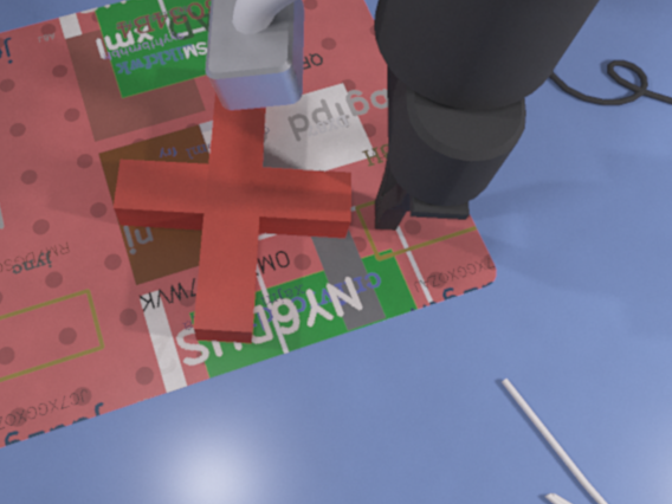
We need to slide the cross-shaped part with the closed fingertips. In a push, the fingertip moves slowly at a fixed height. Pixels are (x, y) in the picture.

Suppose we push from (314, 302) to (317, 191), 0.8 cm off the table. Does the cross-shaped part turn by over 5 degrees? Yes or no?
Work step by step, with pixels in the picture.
In the picture, it goes mostly up.
The center of mass is at (233, 199).
The push's line passes right of the center of mass.
Pushing up, right of the center of mass, turns it counterclockwise.
Answer: Yes
